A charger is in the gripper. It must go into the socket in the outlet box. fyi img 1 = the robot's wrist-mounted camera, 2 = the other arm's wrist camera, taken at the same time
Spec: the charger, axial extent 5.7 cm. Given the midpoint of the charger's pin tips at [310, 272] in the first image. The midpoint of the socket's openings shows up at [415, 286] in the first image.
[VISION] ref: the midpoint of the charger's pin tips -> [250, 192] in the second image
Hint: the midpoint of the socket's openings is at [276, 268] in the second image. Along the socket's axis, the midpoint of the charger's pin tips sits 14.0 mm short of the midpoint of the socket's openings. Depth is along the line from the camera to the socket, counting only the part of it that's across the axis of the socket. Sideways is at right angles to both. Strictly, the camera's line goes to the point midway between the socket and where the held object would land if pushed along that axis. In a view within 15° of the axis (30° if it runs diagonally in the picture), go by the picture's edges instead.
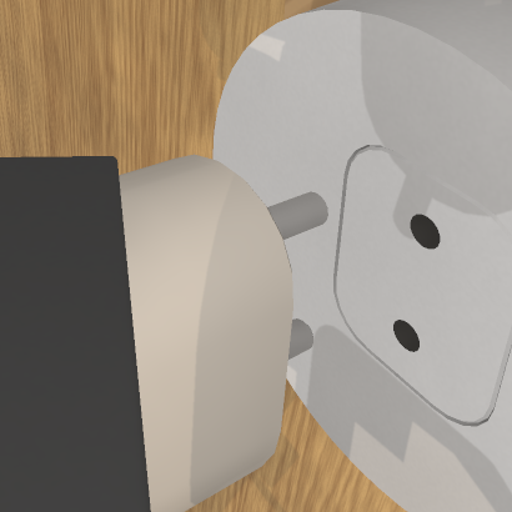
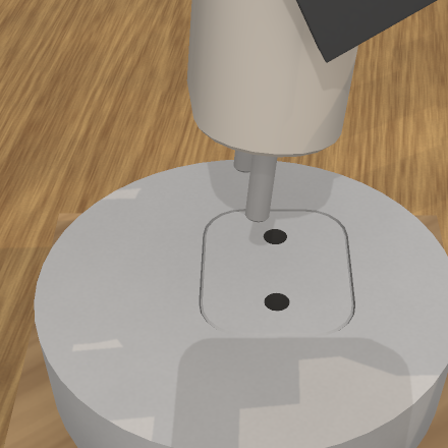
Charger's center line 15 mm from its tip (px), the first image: [224, 309]
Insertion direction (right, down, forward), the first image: [0.88, -0.32, 0.36]
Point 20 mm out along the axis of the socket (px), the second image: [280, 183]
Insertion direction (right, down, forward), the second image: [0.02, 0.64, 0.77]
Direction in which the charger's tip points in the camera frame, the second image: [-0.08, 0.75, 0.66]
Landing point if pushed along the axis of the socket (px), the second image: [249, 249]
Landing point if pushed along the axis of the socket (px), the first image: [390, 233]
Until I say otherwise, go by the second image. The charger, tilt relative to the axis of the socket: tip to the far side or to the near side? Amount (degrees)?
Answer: 9° to the near side
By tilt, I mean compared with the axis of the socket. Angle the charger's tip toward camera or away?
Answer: away
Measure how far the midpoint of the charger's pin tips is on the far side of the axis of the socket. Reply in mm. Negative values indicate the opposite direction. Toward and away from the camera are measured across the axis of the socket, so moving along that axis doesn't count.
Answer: 5.4
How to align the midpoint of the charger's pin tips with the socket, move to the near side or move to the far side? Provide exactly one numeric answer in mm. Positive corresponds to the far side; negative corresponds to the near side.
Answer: -5.4
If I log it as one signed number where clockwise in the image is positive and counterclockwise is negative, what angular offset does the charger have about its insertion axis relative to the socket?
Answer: -7°
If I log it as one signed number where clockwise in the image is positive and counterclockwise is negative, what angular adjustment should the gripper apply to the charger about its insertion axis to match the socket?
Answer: 7°
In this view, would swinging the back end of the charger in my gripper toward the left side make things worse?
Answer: No
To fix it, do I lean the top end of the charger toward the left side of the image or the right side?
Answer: Left side
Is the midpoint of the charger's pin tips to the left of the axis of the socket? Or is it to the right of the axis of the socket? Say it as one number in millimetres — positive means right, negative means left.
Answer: -5.5
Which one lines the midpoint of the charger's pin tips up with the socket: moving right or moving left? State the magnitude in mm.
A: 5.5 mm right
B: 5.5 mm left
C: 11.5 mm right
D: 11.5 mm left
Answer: A
